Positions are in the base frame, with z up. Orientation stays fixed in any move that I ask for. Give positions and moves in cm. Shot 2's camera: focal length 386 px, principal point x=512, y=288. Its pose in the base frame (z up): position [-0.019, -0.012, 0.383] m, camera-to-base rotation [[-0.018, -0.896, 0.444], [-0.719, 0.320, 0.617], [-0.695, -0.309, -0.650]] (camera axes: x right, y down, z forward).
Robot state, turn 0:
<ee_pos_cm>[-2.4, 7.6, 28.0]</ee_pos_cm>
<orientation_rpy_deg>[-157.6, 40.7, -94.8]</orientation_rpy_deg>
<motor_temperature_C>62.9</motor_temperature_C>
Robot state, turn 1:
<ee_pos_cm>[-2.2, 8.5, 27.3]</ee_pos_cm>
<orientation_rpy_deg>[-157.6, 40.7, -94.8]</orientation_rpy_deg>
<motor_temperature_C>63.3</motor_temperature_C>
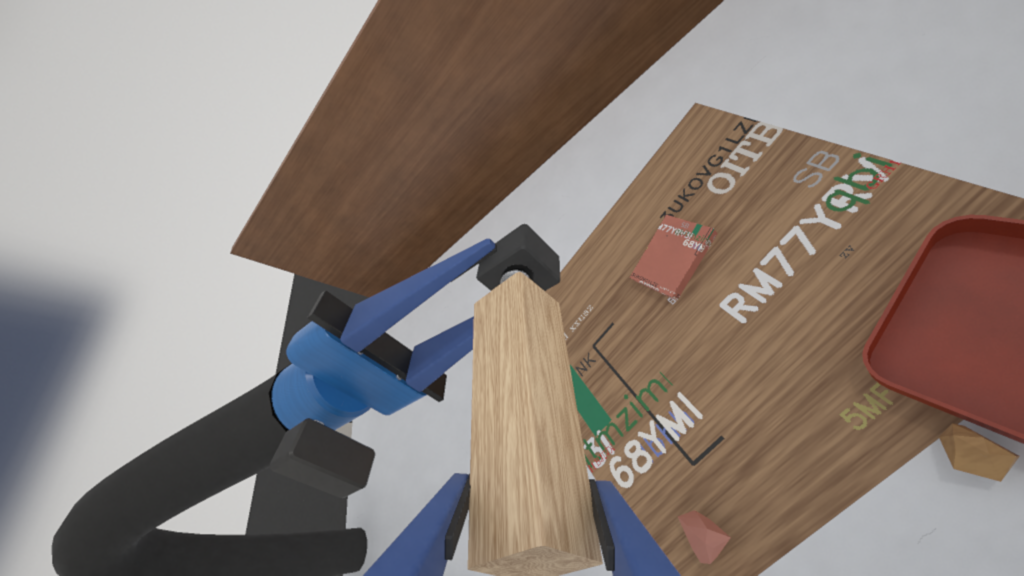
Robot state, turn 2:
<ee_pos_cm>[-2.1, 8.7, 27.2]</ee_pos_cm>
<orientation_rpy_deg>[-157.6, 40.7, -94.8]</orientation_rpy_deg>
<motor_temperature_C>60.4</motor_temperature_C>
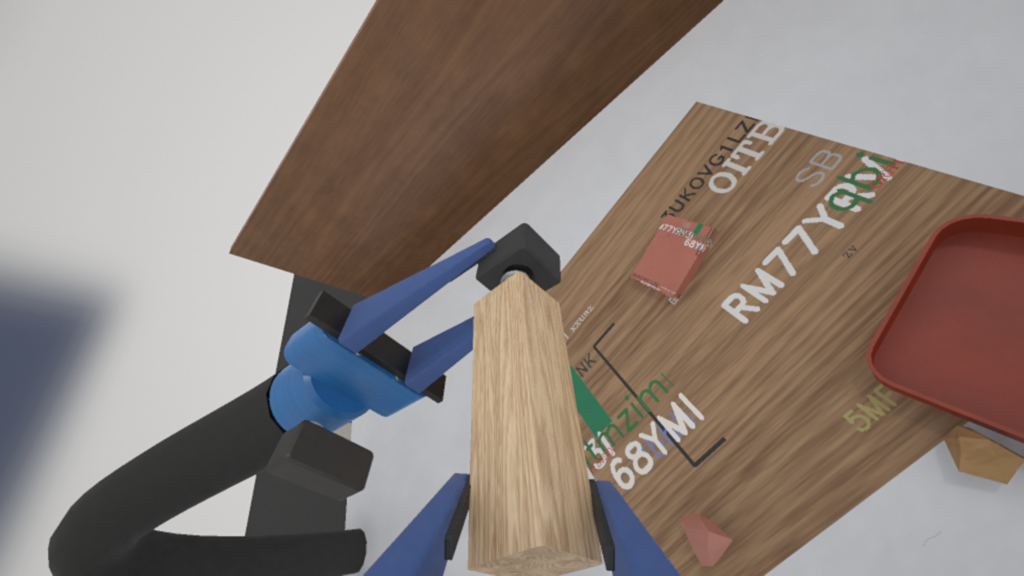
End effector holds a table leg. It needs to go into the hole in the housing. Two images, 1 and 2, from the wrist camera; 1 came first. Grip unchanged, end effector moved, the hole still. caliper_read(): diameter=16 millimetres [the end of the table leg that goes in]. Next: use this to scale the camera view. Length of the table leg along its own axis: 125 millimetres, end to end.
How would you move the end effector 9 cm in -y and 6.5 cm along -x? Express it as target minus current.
[-6.5, -9.0, 0.0]
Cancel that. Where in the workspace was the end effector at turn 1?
[-2.2, 8.5, 27.3]
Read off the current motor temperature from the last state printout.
60.4 C
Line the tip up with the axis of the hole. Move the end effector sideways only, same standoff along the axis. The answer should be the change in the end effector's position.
[-0.1, 0.1, -0.3]
